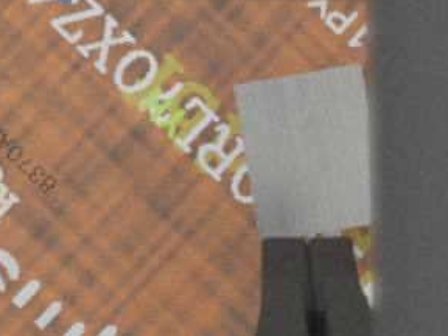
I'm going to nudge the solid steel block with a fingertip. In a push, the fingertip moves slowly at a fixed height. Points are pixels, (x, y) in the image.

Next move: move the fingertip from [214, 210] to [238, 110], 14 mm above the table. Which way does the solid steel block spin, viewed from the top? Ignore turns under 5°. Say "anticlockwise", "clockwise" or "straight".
clockwise
